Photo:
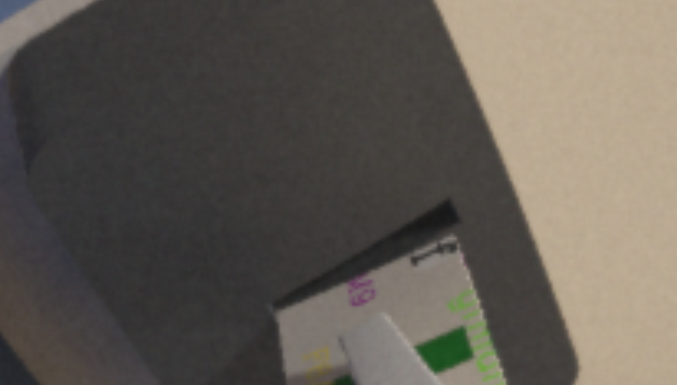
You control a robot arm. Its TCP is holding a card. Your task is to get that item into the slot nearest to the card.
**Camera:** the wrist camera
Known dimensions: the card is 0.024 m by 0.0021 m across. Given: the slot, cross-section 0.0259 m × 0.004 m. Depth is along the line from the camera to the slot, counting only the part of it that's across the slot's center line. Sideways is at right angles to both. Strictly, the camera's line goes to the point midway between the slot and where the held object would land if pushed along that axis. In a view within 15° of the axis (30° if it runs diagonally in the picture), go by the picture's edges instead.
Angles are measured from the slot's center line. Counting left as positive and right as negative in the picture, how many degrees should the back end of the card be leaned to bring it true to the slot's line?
-11.1°

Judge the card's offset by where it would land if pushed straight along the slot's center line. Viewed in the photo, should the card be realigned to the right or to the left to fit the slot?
Right

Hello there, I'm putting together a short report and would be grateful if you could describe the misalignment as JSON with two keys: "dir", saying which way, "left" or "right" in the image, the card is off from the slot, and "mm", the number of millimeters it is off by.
{"dir": "left", "mm": 0.9}
